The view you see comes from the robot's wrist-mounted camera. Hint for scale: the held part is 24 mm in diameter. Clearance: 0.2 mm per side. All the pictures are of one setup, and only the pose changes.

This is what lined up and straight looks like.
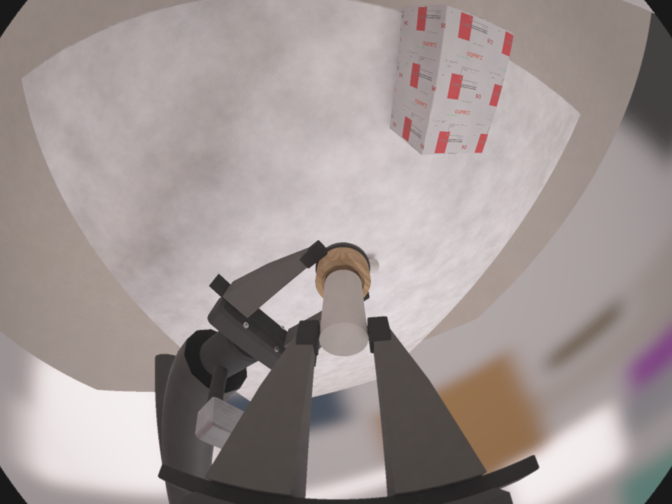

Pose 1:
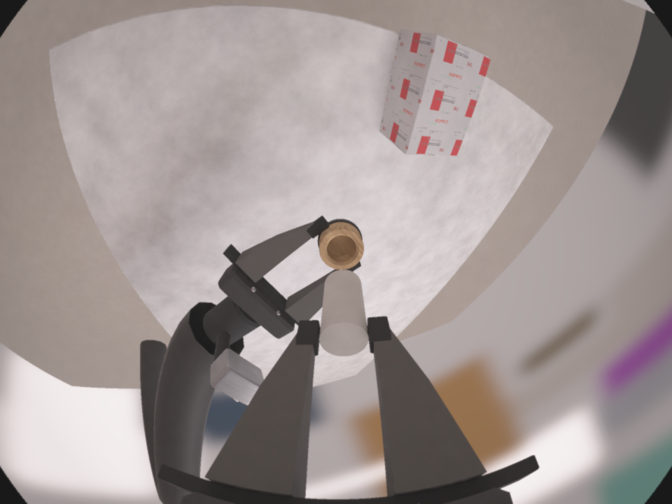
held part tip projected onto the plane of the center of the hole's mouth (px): x=338, y=253

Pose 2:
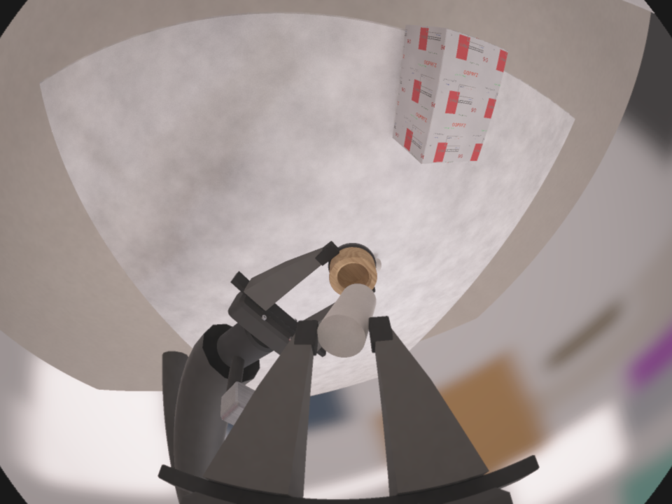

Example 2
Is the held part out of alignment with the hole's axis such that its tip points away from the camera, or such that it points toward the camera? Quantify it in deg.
17 degrees away
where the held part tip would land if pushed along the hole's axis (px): x=355, y=278

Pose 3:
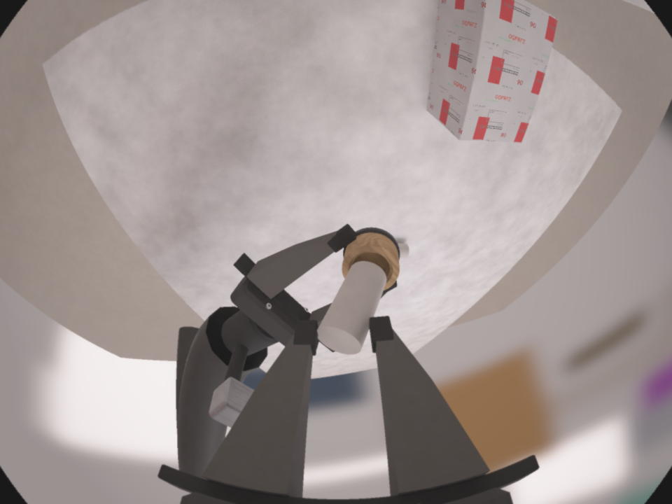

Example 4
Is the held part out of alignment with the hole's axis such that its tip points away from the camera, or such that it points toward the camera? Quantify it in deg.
9 degrees toward
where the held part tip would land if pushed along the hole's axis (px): x=368, y=272

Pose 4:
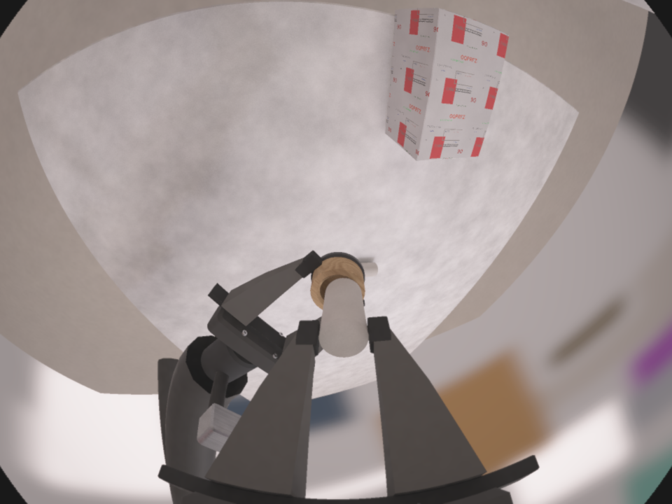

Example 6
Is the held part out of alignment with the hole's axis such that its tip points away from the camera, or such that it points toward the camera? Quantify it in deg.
10 degrees away
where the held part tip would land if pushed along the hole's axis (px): x=343, y=292

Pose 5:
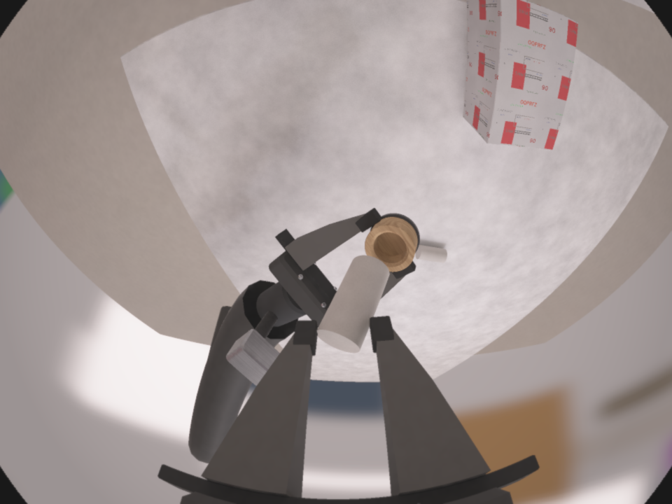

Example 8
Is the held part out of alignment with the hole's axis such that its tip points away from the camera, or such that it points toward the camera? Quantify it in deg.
20 degrees toward
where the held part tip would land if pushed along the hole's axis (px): x=382, y=246

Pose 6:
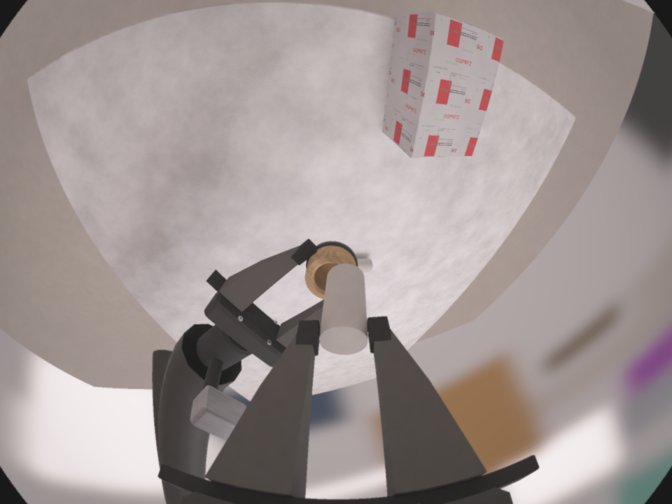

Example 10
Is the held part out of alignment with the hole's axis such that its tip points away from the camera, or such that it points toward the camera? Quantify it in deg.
8 degrees toward
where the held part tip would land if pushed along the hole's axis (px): x=345, y=269
